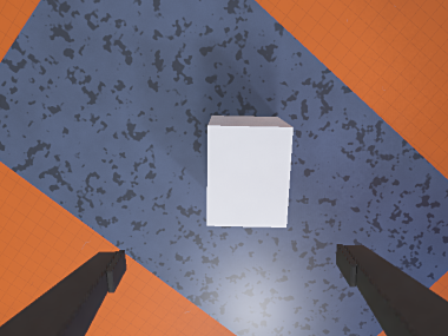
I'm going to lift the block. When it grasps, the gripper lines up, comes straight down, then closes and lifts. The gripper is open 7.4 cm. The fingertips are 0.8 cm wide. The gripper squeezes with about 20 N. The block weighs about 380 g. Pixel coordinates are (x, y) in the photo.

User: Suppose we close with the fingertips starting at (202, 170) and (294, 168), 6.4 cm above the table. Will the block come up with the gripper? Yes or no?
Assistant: Yes
